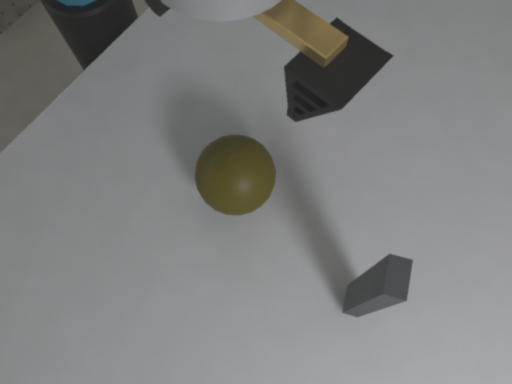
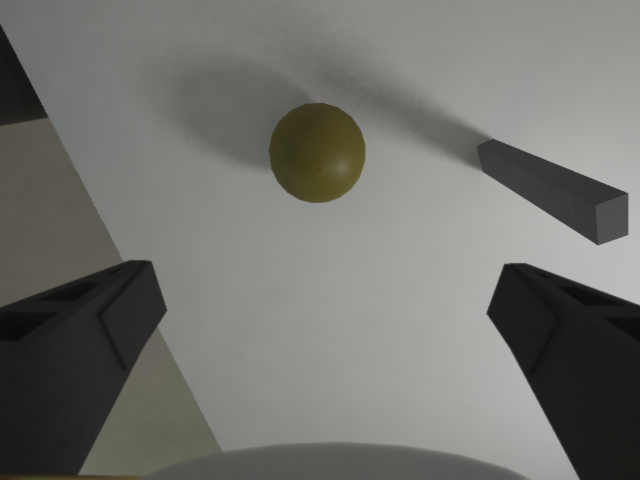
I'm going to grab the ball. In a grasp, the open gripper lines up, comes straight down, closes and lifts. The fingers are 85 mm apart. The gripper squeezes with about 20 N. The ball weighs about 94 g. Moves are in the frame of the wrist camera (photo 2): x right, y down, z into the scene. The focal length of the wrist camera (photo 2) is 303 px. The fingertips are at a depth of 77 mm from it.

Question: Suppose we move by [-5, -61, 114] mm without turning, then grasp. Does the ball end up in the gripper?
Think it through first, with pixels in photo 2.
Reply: Open fingertips: [248, 162] and [382, 163]
Their height above the table: 57 mm
Way in: clear.
The fingers overlap it by 10 mm from their tips.
They meet a corner or a slope.
That's too steep for friction to hold.
Answer: No.

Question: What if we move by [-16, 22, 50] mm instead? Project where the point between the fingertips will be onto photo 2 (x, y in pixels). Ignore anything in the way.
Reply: [285, 320]

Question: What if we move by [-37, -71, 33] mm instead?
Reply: [223, 79]

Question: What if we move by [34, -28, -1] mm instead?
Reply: [462, 176]

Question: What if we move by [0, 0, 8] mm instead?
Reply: [326, 283]
